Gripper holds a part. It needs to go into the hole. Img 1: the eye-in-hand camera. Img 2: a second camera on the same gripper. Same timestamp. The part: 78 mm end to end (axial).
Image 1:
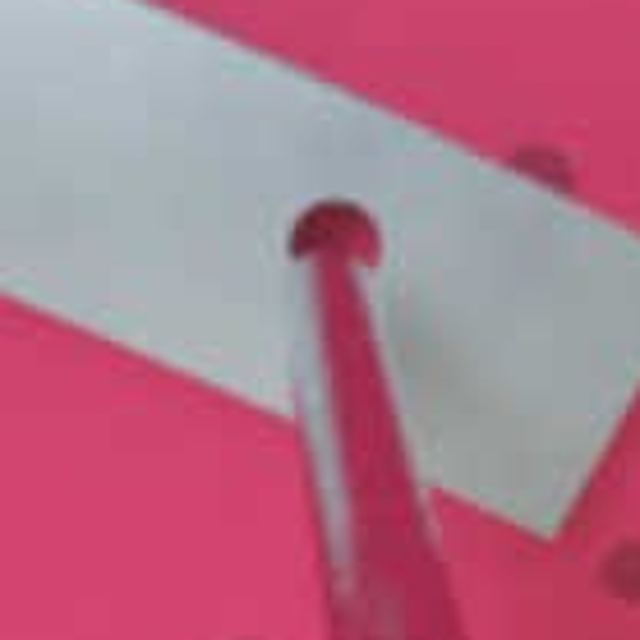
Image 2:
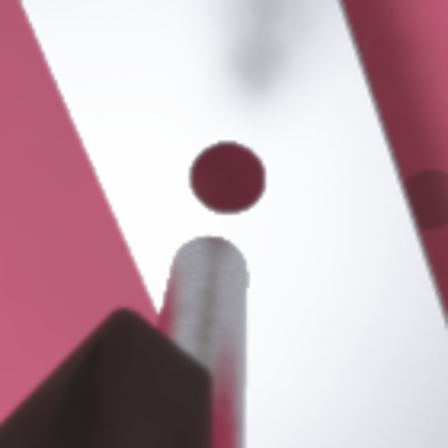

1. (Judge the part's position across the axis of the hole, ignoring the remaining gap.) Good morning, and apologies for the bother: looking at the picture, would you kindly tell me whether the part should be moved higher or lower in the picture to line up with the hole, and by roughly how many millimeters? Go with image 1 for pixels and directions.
Lower, by 1 mm

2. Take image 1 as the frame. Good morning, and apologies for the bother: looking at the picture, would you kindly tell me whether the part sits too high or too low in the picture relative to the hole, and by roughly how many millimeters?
Too high, by 1 mm

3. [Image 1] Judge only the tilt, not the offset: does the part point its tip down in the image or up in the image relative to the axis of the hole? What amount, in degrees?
up, 10°

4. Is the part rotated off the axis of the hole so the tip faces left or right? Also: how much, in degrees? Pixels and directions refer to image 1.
left, 7°

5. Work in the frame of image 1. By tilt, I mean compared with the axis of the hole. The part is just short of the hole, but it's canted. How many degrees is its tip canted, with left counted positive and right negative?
+7°

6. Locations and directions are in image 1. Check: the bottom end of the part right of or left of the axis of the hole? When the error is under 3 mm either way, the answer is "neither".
neither
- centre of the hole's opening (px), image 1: [335, 245]
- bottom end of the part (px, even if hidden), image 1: [324, 289]
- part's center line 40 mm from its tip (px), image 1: [374, 534]
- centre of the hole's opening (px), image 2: [227, 178]
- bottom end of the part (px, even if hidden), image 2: [209, 271]
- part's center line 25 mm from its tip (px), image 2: [201, 337]
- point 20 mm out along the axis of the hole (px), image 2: [218, 252]
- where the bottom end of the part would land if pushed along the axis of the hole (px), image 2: [220, 184]
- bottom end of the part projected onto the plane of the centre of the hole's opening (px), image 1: [336, 234]

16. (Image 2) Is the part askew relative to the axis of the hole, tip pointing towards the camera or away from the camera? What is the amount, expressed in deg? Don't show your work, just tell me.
away, 12°

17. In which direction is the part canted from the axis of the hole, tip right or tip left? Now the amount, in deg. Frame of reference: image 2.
0°
